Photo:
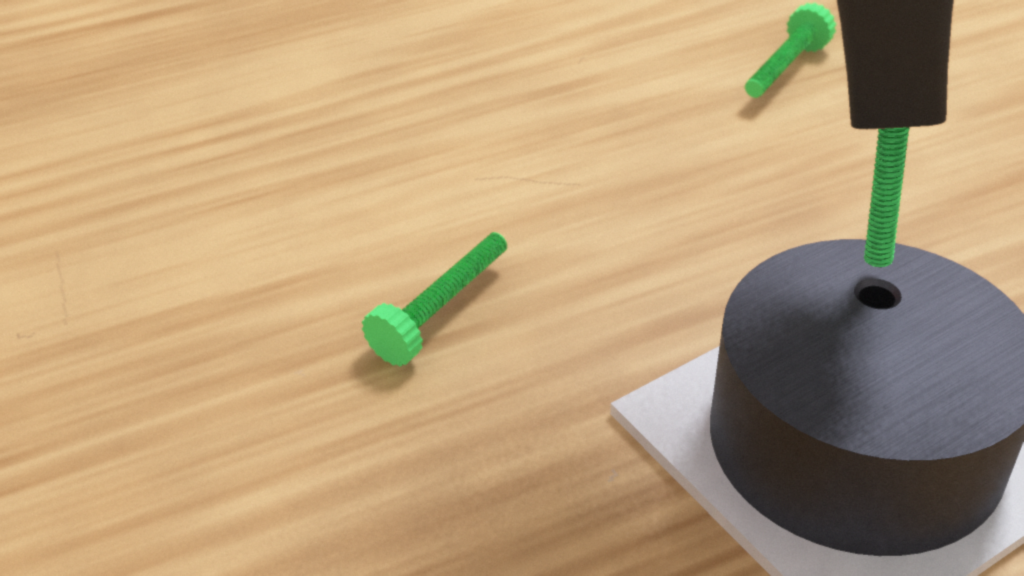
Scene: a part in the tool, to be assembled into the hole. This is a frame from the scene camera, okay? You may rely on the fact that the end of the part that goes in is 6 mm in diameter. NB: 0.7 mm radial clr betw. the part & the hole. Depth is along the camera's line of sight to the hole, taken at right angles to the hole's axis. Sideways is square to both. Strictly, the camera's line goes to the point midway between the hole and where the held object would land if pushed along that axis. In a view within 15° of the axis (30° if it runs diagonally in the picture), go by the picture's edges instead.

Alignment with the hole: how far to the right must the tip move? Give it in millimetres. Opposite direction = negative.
1.5
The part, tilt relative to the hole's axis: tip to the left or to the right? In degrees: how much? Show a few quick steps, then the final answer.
Tip at [878, 259]
30 mm back along its center line: [893, 131]
If it were straight, that would be at [906, 140]
The difference has a component of 14.9 px to the left
At about 5.41 px/mm, that's 14.9 / 5.41 = 2.8 mm
Its rear end leans asin(2.8 / 30) = 5° that way, so its tip points to the right
So: 5° right
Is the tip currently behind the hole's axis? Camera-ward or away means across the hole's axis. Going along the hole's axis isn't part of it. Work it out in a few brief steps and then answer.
Tip at [878, 259], hole at [877, 293]
Gap along the axis ≈ 4.6 mm
Pushed straight in, it lands at [874, 276]
Its miss has a component of 16.1 px away from the viewer
Scale that way ≈ 3.11 px/mm
Offset = 16.1 / 3.11 = 5.2 mm
So: yes
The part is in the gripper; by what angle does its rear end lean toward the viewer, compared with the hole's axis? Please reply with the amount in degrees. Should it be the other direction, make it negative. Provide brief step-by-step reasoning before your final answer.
If it were straight, the part would be seen about 51° from end-on
It's seen about 56° from end-on
Its rear end leans 56 - 51 = 5° away from the viewer, so its tip points toward the viewer
So: -5
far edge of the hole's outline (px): [880, 282]
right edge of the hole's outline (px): [896, 297]
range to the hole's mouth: 26.9 cm
